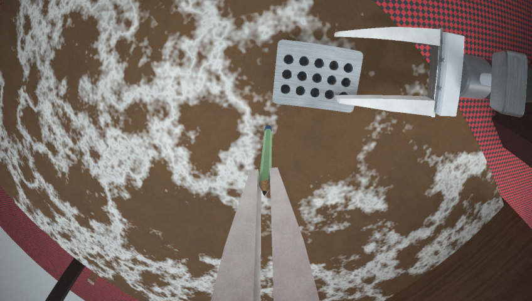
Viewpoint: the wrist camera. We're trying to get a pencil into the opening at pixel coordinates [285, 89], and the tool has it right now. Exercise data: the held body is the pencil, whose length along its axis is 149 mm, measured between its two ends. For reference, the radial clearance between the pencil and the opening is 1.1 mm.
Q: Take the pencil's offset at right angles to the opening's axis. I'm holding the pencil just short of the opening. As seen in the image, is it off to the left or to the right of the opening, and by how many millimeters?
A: To the left, 17 mm

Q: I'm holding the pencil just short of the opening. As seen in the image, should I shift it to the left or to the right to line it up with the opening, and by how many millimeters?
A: To the right, 17 mm

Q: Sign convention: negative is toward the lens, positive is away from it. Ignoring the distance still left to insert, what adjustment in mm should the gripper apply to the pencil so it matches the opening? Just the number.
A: -47

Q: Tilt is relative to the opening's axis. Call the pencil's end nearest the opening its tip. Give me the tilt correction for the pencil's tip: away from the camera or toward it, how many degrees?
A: Toward the camera, 5.7°

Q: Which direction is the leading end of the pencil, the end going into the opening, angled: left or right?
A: left
